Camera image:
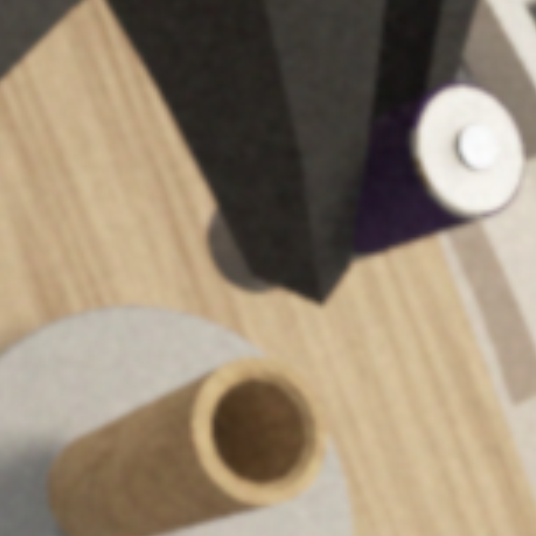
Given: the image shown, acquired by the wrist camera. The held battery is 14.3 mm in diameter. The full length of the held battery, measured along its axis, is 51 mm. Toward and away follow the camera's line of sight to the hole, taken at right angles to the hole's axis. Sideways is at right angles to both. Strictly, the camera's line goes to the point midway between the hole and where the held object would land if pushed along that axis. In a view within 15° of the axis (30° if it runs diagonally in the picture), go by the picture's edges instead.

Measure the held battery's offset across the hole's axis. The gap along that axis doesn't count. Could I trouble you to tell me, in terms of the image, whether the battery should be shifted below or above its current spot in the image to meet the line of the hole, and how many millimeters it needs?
Below, 24 mm
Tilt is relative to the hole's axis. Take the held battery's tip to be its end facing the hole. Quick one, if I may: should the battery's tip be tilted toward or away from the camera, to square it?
Toward
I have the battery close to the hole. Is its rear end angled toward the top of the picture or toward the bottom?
Bottom
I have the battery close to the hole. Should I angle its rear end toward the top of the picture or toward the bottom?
Top
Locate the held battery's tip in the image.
[253, 242]
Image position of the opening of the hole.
[262, 429]
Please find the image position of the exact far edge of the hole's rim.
[302, 407]
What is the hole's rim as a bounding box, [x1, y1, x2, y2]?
[213, 377, 309, 483]
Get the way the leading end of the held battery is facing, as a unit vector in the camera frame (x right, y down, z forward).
[-0.51, 0.10, 0.85]
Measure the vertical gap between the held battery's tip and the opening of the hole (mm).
11 mm
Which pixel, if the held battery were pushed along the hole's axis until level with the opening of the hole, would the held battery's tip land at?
[216, 266]
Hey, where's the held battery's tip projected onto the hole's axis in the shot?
[301, 414]
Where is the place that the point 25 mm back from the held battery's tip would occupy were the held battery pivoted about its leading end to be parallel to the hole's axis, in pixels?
[348, 180]
